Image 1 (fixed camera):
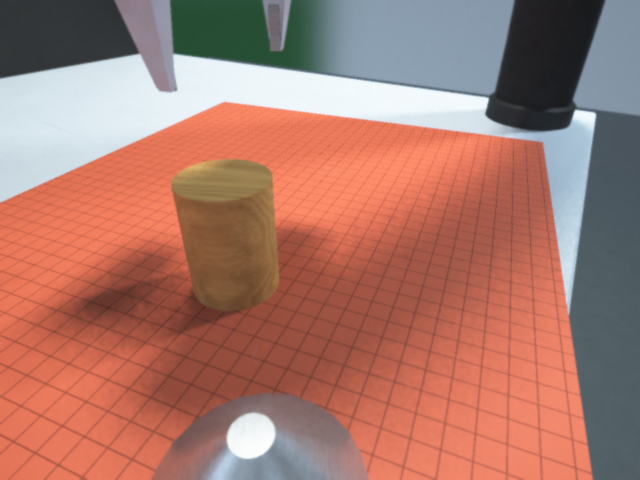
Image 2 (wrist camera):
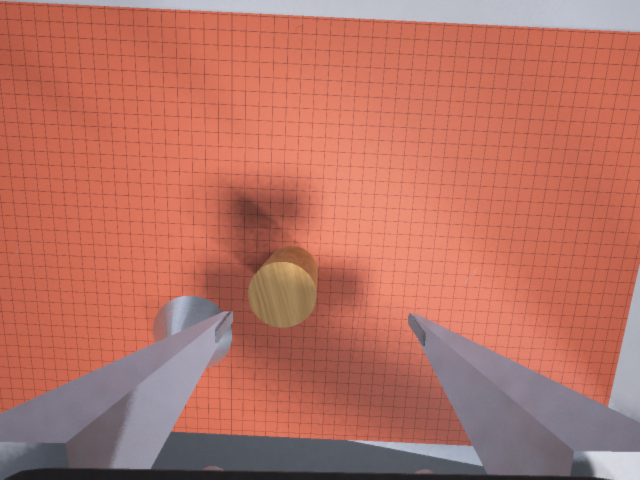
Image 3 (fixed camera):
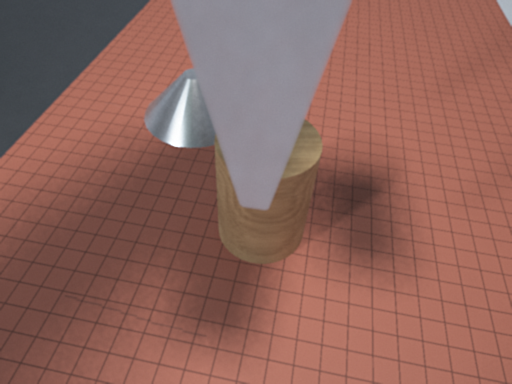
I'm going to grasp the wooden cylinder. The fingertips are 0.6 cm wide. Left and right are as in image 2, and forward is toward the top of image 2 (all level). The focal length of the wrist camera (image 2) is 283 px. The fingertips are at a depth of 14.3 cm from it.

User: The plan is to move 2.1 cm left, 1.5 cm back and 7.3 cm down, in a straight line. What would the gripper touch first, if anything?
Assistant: Nothing

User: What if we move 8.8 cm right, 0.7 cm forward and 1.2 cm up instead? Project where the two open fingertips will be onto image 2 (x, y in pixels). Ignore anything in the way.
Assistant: [415, 311] and [609, 314]

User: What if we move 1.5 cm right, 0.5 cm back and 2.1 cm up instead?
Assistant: [252, 347] and [455, 349]

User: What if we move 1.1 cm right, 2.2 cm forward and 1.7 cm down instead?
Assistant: [260, 266] and [420, 268]

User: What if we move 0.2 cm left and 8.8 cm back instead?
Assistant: [236, 467] and [396, 470]
